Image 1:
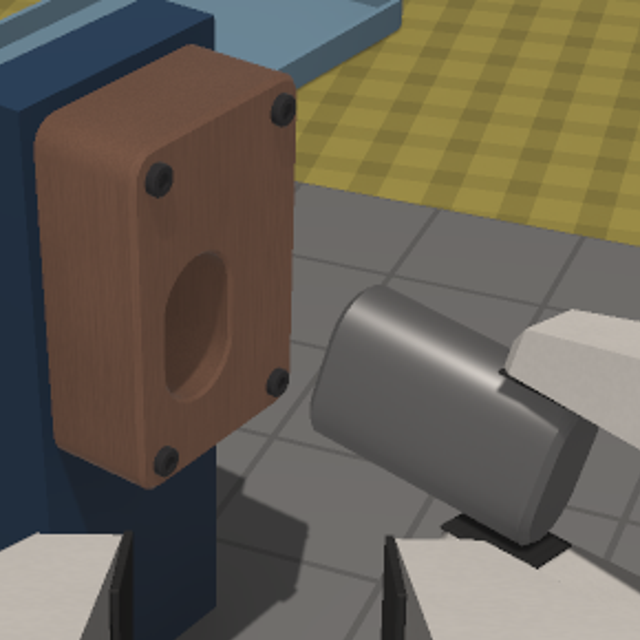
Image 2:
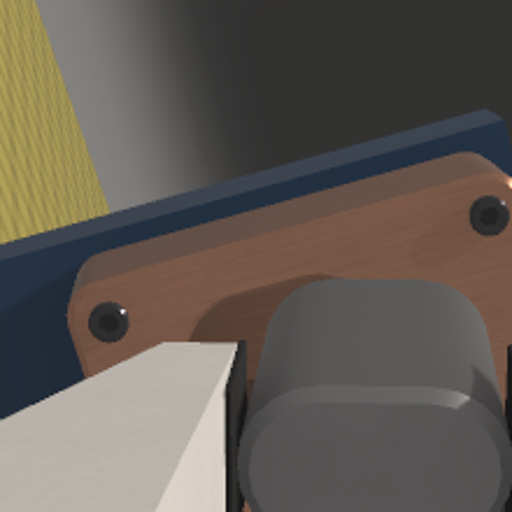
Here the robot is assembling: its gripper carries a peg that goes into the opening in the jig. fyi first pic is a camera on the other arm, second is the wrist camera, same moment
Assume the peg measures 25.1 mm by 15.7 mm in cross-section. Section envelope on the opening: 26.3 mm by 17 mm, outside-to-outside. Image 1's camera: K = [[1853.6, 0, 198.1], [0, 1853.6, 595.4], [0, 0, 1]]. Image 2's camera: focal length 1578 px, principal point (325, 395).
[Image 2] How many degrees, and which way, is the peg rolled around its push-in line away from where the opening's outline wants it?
15° clockwise.
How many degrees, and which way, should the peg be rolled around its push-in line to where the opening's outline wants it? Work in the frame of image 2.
15° counterclockwise.
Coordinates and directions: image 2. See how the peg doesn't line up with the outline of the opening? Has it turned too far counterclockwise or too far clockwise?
clockwise
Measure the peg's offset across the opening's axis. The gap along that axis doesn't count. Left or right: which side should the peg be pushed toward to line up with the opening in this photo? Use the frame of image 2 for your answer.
left
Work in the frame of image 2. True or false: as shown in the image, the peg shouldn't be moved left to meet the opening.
False
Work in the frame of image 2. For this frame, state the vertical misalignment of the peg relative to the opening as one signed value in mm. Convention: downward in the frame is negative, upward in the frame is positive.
+9.5 mm
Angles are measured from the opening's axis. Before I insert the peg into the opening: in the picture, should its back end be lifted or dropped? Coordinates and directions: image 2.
Lifted
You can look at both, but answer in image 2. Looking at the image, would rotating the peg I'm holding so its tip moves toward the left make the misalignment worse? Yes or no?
No
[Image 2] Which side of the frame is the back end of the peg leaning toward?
Left
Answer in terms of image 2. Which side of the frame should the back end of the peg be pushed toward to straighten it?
Right
